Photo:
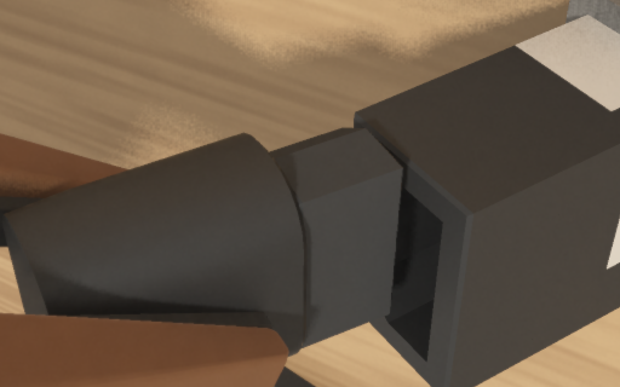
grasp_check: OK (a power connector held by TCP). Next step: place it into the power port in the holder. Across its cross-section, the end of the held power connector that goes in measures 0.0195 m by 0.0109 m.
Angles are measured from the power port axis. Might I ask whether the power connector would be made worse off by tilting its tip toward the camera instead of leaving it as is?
Yes
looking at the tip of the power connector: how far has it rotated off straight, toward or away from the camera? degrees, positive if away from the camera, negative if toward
-3°
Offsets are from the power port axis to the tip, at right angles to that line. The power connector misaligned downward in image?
No
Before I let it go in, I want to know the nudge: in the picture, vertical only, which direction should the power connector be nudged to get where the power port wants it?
Down
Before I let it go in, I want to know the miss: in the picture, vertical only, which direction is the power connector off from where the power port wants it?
Up
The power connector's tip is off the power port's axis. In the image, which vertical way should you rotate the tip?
Up
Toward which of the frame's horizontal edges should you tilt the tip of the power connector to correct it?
Toward the top edge
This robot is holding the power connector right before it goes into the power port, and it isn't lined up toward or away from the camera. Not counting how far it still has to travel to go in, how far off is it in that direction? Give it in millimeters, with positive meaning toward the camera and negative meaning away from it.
+2.0 mm
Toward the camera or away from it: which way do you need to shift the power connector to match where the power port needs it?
Away
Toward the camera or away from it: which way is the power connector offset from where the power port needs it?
Toward
